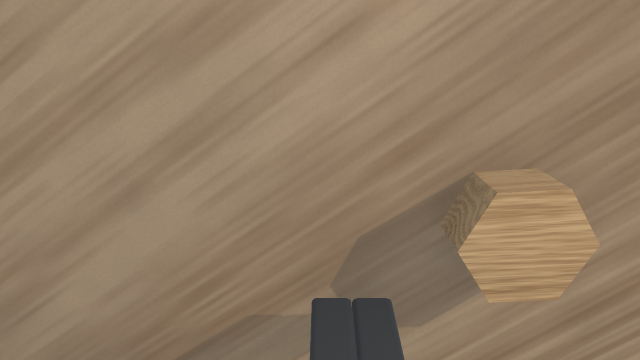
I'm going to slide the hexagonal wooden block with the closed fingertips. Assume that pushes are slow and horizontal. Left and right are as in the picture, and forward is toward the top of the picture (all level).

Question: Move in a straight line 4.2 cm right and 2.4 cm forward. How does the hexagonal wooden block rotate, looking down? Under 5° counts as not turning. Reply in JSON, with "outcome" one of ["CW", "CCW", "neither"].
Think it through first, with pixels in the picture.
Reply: The push goes from [351, 312] to [485, 248].
In the picture, it goes mostly right.
The center of mass is at [514, 233].
The push's line passes through the center of mass.
Pushing right, through the center of mass, slides it with almost no turn.
Answer: {"outcome": "neither"}
